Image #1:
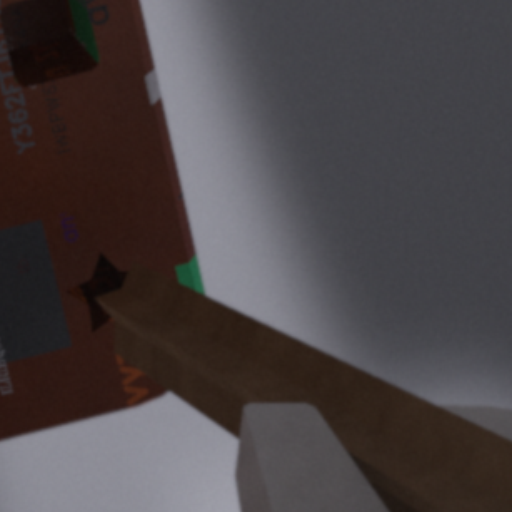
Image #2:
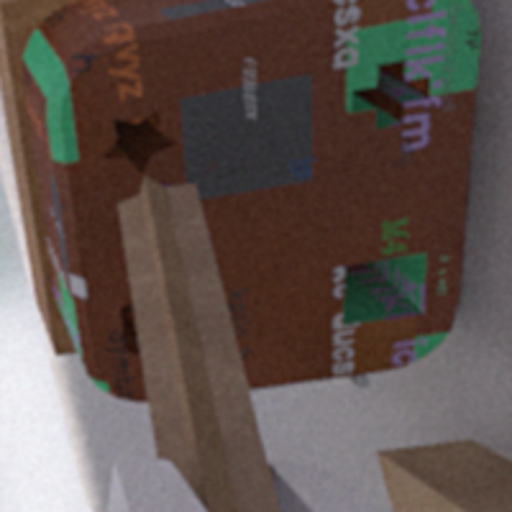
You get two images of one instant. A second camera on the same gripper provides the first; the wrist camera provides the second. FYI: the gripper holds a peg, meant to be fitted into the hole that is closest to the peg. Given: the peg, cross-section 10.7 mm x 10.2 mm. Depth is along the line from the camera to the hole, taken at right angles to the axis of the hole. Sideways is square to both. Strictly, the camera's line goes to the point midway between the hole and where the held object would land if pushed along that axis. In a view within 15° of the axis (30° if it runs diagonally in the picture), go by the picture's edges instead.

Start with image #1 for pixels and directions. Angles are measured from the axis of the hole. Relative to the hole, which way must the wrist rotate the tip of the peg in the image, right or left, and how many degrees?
Right, 16 degrees

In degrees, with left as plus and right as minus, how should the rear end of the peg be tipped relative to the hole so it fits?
+16°

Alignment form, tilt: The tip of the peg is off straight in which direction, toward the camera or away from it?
The tip is off straight by 10° away from the camera.

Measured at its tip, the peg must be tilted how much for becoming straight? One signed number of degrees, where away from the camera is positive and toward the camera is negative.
-10°

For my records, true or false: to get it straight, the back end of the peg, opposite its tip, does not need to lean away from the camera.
False

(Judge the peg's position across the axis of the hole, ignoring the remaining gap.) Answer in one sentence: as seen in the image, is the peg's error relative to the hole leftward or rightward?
Its error is rightward.

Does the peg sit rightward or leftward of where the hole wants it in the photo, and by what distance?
Rightward, 1.7 mm

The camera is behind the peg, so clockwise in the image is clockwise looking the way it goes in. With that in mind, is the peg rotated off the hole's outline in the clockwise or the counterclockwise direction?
It's rotated off in the clockwise direction.

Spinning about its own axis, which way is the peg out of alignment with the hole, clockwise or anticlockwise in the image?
It's out clockwise.

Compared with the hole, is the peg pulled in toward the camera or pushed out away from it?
Pulled in
